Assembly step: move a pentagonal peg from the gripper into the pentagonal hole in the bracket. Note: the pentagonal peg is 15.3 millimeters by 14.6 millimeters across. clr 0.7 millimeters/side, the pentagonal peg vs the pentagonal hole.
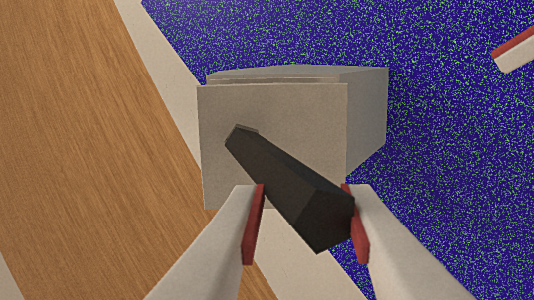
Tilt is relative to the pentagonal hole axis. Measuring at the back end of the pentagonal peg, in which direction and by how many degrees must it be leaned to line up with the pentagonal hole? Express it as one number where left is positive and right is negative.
+16°
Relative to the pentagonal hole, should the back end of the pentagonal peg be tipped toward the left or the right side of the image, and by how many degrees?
Toward the left side, 16 degrees
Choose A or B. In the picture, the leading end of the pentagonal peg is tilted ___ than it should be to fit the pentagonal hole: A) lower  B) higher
A
